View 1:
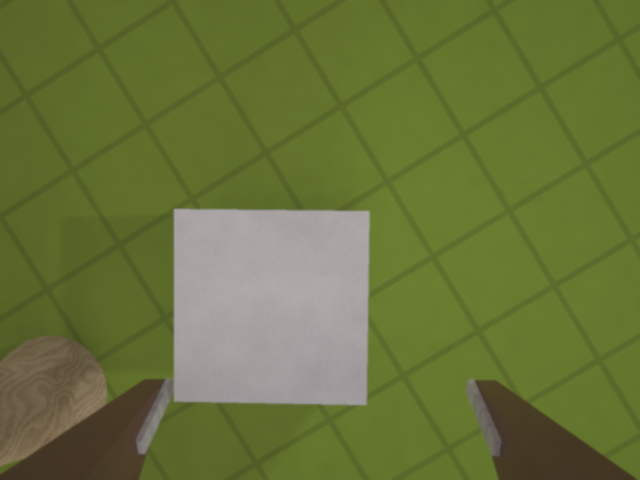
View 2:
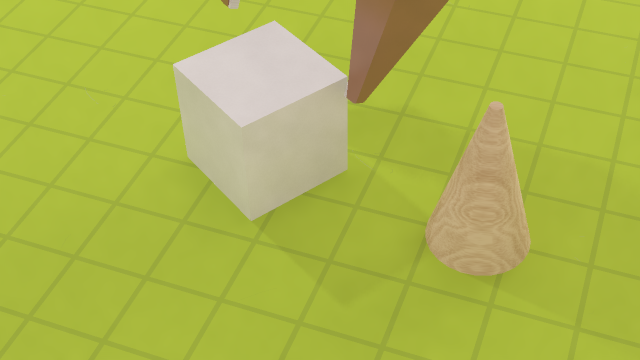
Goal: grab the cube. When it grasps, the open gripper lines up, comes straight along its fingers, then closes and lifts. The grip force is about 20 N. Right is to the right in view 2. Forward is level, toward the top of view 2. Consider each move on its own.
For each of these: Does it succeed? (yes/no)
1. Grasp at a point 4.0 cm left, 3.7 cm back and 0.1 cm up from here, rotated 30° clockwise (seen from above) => no
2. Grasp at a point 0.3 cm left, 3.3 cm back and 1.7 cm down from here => yes
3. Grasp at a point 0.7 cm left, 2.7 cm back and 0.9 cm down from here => yes
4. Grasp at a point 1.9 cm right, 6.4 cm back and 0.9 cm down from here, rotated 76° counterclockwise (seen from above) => no
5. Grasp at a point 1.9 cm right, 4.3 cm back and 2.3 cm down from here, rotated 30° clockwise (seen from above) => no
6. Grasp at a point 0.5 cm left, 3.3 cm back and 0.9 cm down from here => yes
